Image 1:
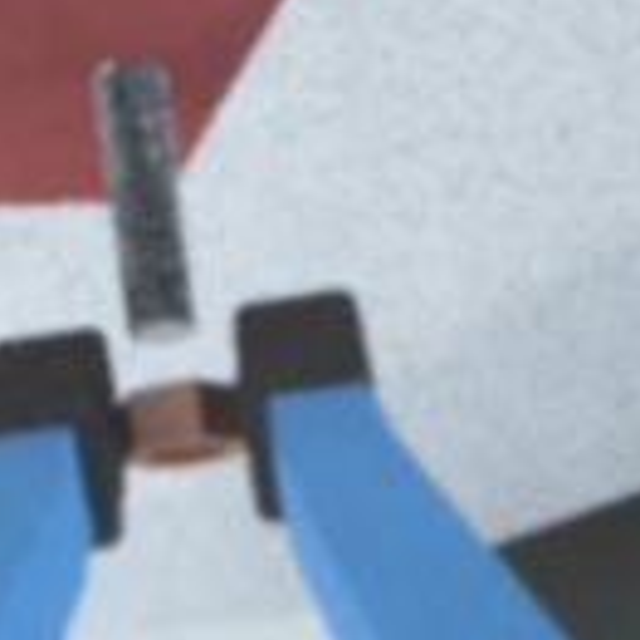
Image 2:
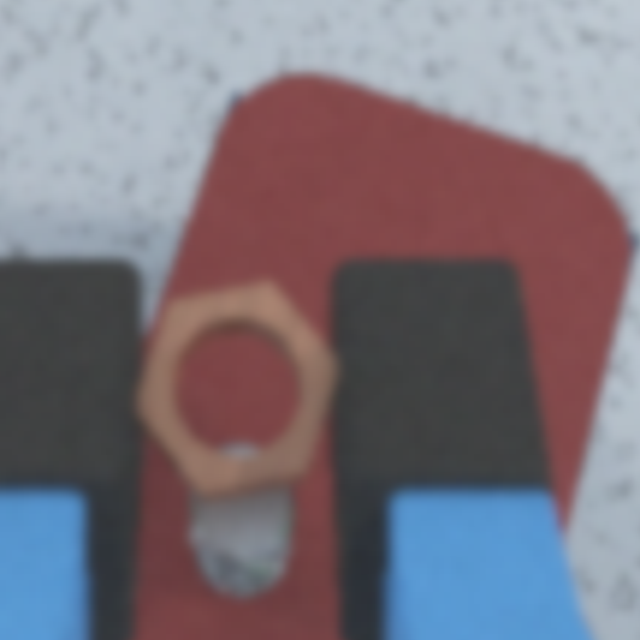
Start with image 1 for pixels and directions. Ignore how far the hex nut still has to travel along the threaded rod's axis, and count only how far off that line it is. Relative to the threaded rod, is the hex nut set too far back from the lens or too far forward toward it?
Too far back from the lens, 5 mm.

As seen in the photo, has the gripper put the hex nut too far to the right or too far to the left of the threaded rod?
It has put it too far to the right.

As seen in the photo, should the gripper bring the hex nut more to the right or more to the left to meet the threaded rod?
It should bring it more to the left.

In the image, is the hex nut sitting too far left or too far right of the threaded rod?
Right
